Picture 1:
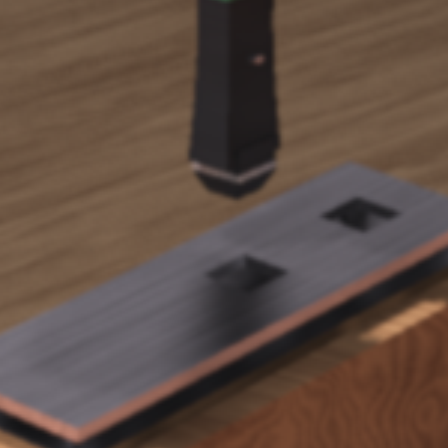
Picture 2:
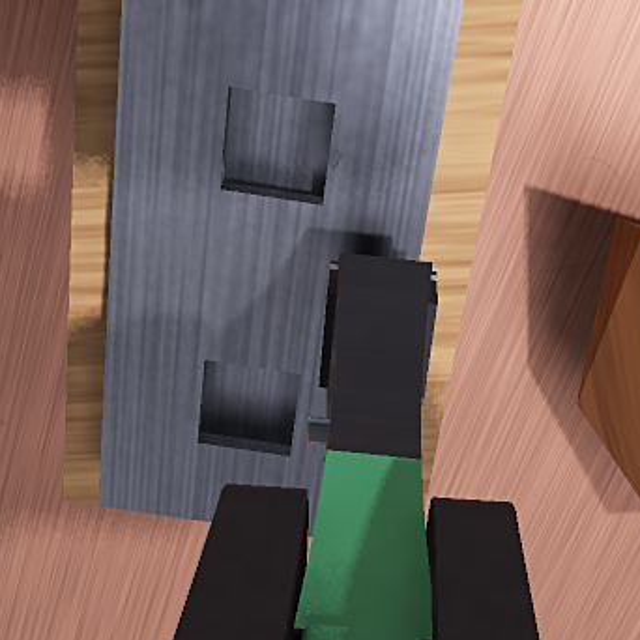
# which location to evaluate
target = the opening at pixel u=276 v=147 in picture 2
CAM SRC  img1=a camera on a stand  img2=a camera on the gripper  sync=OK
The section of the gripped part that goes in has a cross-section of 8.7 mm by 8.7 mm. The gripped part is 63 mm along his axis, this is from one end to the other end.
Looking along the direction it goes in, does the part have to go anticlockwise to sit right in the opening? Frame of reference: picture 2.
No
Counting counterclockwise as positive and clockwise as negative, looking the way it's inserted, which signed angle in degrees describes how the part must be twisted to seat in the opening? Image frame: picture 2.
-2°
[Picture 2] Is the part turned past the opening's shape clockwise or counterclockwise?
counterclockwise
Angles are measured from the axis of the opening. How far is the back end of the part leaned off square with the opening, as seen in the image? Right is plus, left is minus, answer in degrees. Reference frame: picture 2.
2°
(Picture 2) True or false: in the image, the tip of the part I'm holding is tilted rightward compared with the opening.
False
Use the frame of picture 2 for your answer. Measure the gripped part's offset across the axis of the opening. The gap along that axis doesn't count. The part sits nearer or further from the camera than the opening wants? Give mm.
Further, 8.4 mm.
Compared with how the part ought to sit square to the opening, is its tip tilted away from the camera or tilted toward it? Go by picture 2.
Toward it
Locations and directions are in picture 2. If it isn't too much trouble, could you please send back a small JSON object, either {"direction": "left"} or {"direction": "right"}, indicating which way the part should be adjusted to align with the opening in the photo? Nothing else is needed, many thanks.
{"direction": "left"}
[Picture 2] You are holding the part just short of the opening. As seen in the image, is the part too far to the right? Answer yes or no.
Yes
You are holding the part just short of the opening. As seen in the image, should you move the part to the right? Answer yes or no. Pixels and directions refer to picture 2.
No
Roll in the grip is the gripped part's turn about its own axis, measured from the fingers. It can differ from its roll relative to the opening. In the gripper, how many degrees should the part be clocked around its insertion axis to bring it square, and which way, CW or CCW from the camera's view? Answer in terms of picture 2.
3° CCW
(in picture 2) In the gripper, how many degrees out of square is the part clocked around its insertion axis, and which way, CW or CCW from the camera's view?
3° CW
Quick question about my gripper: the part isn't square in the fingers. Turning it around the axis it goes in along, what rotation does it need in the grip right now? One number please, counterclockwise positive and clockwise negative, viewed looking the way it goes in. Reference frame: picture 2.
3°
